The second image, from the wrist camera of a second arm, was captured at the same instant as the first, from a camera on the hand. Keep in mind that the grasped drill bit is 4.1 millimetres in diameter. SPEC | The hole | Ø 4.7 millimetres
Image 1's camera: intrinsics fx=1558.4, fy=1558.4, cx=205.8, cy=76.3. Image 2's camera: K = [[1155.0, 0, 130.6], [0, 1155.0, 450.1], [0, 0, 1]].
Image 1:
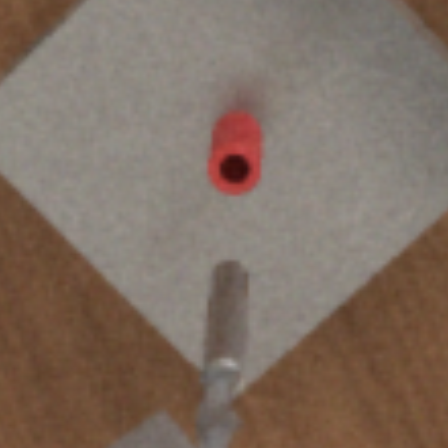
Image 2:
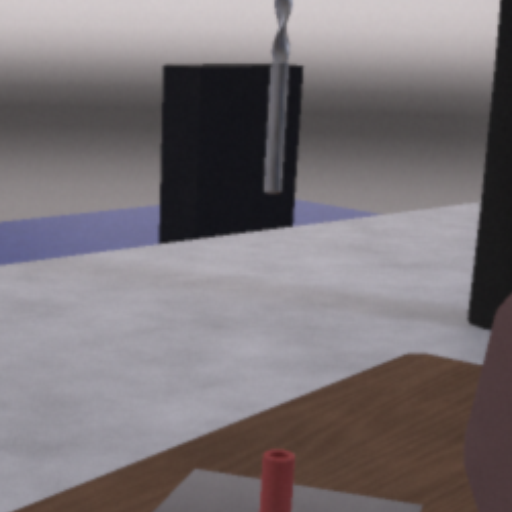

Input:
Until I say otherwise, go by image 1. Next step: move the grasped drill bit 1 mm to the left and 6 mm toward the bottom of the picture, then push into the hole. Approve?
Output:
Yes. It's already straight, so go ahead.
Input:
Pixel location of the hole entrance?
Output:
(234, 169)
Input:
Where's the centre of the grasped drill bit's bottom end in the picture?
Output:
(229, 276)
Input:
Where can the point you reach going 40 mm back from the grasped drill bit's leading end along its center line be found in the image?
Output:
(218, 433)
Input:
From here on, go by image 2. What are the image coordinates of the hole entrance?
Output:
(279, 454)
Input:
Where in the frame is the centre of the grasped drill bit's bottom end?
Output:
(272, 192)
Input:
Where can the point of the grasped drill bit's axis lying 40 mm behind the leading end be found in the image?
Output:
(283, 9)
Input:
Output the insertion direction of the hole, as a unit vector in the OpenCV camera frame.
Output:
[-0.02, 0.94, 0.35]
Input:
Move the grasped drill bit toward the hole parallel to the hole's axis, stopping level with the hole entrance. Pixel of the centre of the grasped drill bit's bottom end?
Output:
(256, 456)
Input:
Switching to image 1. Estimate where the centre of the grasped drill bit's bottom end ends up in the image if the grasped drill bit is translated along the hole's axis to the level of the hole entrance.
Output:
(239, 131)
